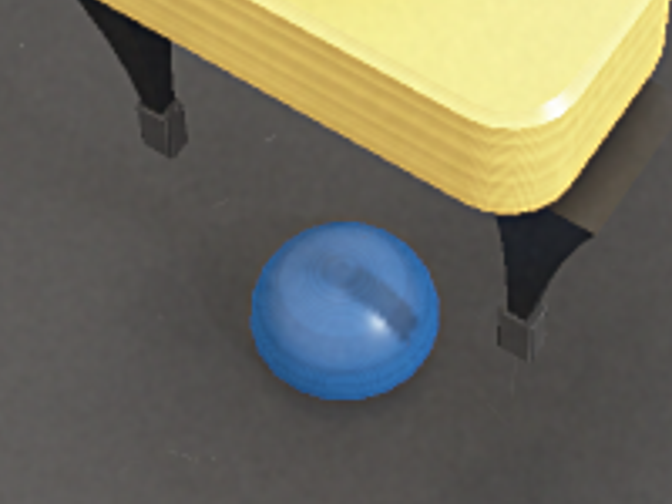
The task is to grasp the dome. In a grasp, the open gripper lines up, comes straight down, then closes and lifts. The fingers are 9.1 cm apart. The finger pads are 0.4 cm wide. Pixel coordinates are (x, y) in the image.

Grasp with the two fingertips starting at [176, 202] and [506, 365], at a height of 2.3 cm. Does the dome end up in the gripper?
No
